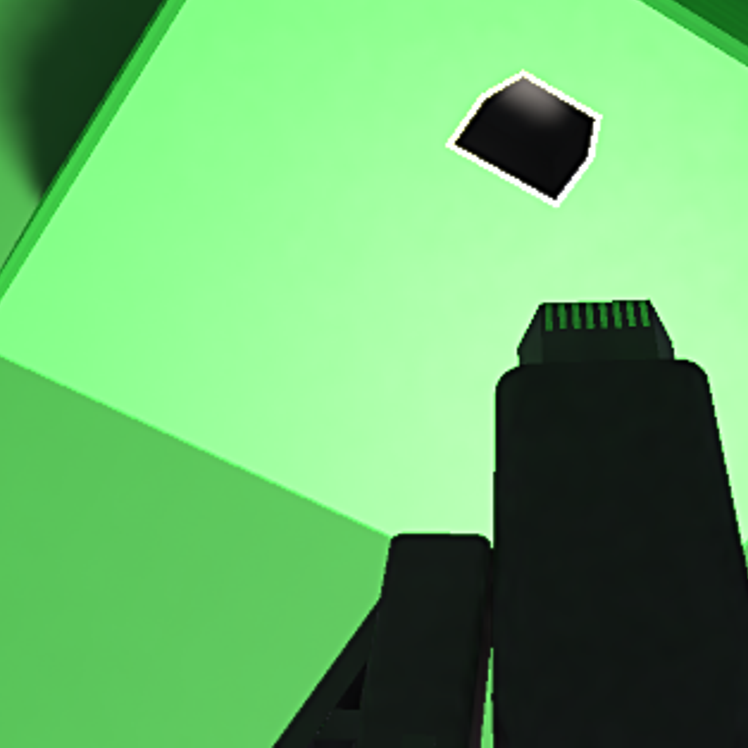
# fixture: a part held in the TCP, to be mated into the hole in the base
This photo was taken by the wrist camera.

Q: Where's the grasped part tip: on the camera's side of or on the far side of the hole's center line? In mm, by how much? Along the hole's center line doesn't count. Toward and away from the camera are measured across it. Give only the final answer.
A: Camera's side, 1 mm
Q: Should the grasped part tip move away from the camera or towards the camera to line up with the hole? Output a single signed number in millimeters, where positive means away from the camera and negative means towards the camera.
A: 1
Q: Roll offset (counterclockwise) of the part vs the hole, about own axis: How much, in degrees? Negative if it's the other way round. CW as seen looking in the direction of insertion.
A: 34
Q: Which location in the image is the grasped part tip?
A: [594, 352]
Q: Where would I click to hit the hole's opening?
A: [531, 135]
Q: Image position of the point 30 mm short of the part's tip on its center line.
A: [621, 635]
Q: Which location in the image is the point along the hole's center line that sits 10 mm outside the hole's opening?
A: [533, 180]
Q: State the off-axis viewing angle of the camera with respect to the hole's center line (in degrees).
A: 27°
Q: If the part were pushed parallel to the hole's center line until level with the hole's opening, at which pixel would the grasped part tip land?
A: [573, 122]
